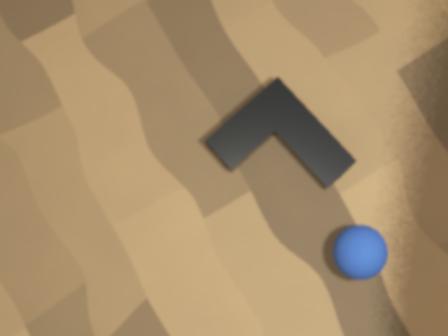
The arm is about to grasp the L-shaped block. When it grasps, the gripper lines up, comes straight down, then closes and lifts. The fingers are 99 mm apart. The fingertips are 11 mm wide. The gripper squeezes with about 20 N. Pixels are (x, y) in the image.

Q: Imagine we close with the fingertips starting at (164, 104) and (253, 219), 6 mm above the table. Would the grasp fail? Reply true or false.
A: true
